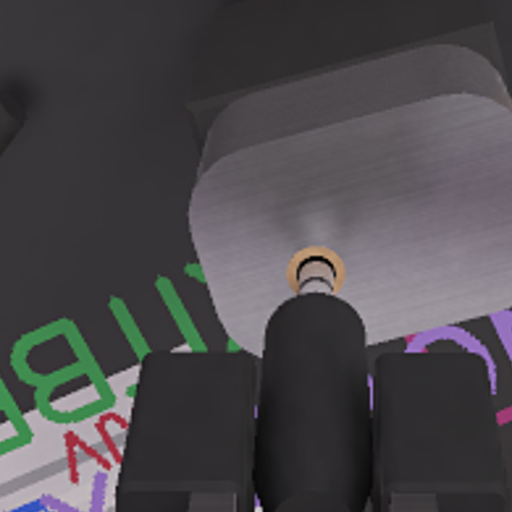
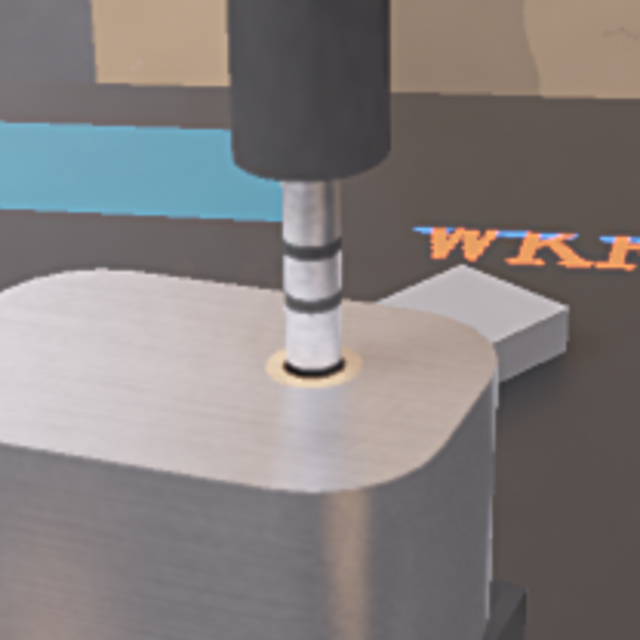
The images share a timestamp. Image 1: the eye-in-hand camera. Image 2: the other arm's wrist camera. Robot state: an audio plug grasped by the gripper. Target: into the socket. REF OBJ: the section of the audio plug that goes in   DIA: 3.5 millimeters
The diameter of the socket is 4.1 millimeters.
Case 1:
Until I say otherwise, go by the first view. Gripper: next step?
It's lined up and straight, so push it straight in.
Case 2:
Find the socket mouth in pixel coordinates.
(315, 273)
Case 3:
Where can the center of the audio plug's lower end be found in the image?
(316, 274)
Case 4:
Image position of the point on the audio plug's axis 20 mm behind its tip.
(314, 371)
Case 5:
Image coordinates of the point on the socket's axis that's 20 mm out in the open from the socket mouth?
(315, 369)
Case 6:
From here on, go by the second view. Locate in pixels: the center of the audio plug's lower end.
(314, 362)
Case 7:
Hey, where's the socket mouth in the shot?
(314, 365)
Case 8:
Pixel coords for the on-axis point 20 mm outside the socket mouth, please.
(308, 54)
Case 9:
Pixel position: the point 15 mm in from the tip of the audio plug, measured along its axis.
(310, 134)
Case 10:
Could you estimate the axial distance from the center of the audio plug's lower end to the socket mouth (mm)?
0.2
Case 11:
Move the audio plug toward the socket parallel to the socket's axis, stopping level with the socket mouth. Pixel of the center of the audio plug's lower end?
(314, 365)
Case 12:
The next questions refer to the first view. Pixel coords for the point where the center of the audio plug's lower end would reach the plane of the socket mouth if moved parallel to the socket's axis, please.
(316, 274)
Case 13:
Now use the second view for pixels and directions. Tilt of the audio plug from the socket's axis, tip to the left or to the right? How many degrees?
0 degrees
